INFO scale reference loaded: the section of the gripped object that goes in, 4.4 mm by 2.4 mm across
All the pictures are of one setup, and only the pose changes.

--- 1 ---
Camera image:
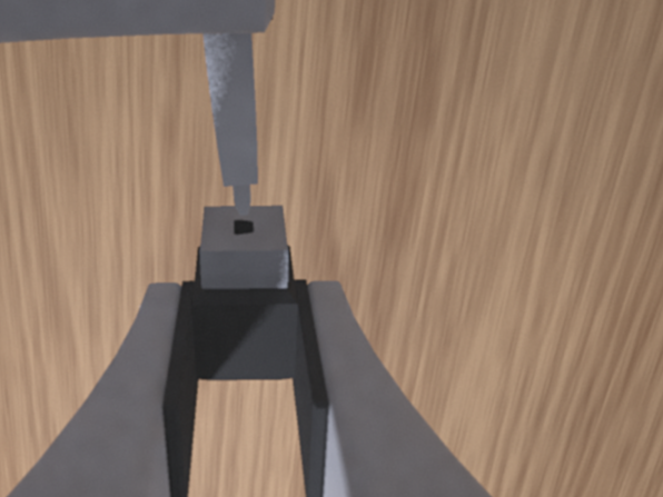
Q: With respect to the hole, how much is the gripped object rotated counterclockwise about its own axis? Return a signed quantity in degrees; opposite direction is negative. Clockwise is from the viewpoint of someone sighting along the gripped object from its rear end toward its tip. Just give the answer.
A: 0
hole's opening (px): (243, 226)
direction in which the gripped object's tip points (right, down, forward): [0.08, 0.87, 0.49]

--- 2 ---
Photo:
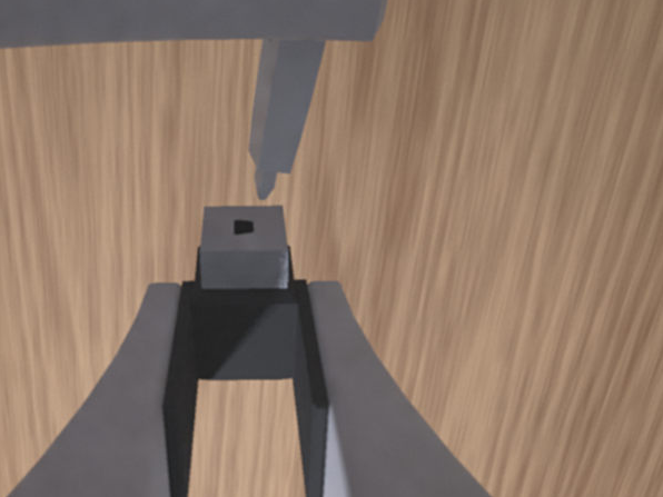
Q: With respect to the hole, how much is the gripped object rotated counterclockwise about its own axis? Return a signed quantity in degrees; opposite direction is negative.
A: 9
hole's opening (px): (243, 226)
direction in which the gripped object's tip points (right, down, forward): [-0.17, 0.83, 0.53]

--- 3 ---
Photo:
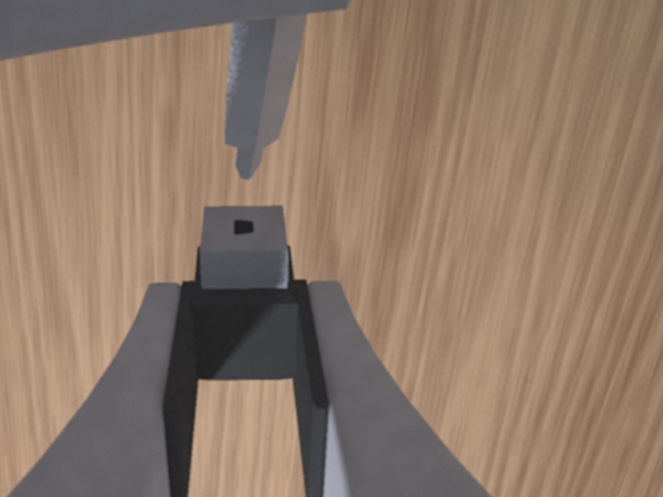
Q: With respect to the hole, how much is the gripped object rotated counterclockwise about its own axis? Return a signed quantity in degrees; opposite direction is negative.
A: -28
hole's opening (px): (243, 226)
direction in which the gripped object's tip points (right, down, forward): [-0.14, 0.81, 0.57]

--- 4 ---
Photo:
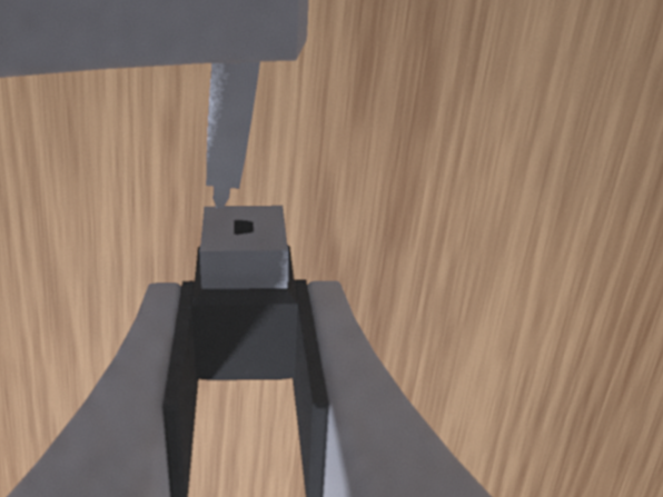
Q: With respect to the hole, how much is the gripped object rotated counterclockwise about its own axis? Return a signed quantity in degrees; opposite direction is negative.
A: 0
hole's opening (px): (243, 226)
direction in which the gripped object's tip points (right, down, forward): [-0.11, 0.73, 0.68]

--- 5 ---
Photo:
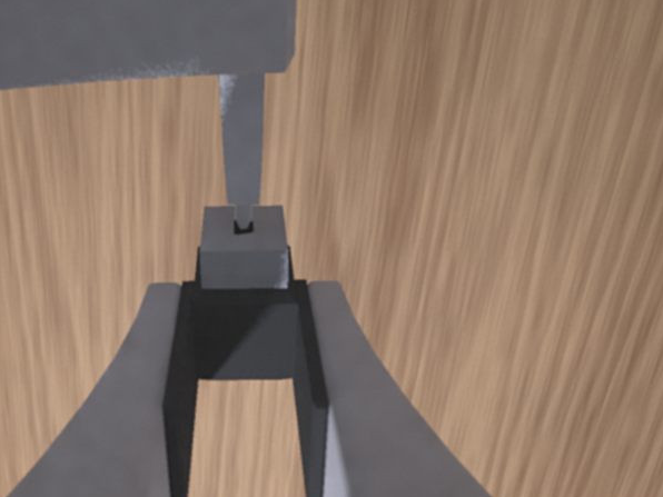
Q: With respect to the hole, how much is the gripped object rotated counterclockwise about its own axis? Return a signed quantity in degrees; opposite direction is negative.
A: 0
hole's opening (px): (243, 226)
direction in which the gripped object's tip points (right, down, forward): [0.01, 0.81, 0.58]

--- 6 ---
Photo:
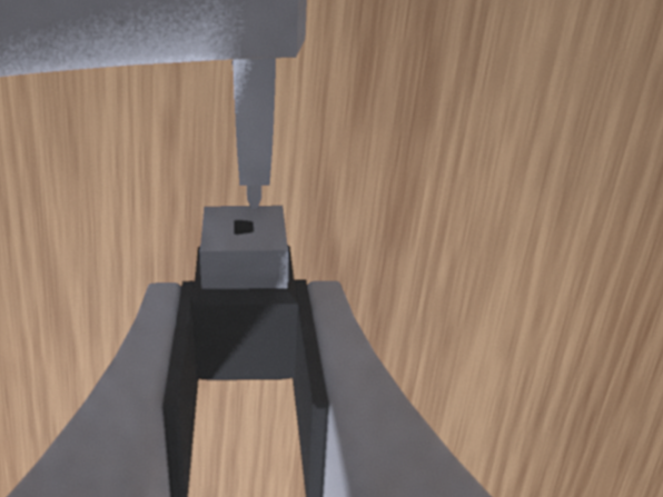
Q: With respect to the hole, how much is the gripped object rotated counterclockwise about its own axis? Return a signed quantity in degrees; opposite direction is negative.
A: 0
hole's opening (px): (243, 226)
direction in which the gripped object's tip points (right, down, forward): [0.01, 0.81, 0.58]

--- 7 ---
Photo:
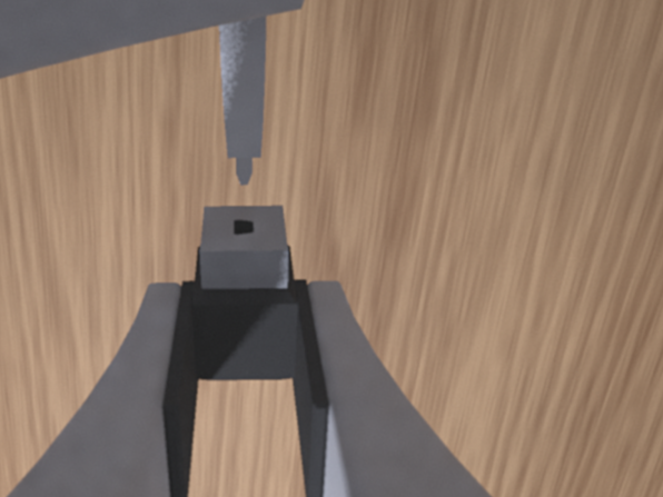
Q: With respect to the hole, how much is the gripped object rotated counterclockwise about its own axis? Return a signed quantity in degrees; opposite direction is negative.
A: 0
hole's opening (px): (243, 226)
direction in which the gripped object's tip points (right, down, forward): [0.01, 0.81, 0.58]

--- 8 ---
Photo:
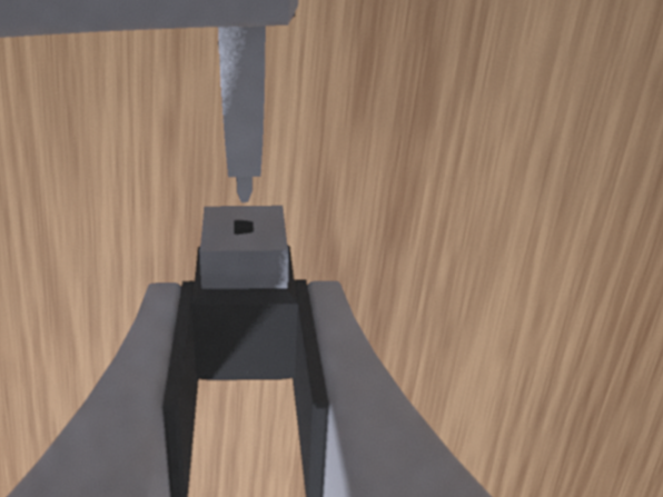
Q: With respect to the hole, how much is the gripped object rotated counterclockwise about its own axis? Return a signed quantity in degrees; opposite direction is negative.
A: 0
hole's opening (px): (243, 226)
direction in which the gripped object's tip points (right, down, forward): [0.01, 0.81, 0.58]
